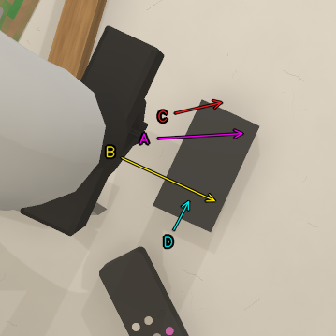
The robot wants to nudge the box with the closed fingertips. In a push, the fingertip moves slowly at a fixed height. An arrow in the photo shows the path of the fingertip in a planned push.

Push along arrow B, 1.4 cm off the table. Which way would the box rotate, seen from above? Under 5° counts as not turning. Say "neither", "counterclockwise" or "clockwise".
counterclockwise
